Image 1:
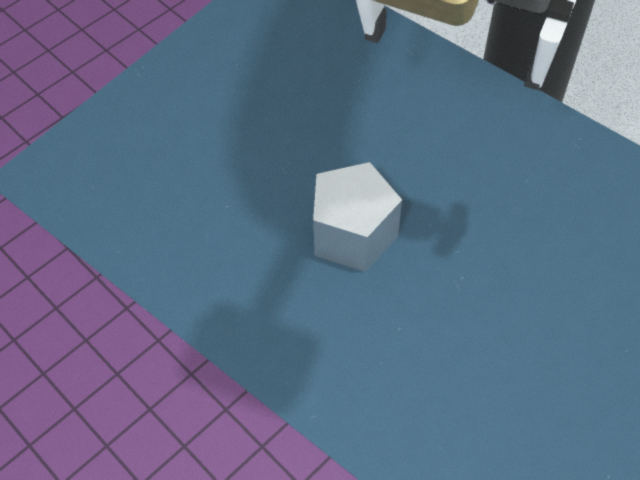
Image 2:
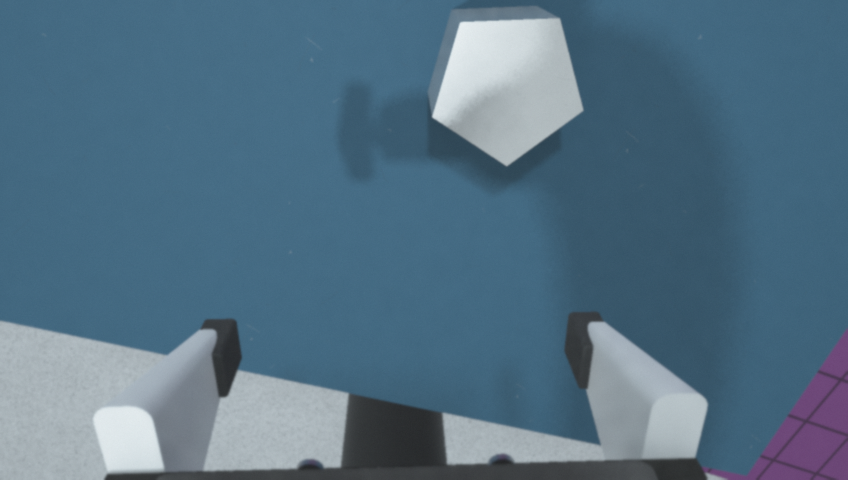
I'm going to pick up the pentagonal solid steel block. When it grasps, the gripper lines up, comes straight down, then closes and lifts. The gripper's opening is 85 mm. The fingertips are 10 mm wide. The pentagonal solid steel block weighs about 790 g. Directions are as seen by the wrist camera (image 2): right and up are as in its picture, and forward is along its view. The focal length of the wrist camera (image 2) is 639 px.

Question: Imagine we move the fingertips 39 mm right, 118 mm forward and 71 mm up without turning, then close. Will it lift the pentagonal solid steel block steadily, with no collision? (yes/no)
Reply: no

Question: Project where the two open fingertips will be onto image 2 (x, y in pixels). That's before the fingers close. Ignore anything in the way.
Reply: (404, 138) and (595, 136)

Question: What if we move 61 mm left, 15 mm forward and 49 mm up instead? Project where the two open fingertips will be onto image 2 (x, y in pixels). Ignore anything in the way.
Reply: (41, 156) and (342, 153)

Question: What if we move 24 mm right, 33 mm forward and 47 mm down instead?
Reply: (349, 473) and (620, 466)

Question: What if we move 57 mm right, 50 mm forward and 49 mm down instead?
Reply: (451, 460) and (699, 453)

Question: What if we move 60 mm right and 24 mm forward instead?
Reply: (465, 326) and (746, 320)

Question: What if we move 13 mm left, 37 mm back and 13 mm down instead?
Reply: (119, 433) and (541, 423)

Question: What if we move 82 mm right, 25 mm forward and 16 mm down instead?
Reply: (539, 379) and (819, 373)

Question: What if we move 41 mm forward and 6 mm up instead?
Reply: (276, 301) and (537, 296)
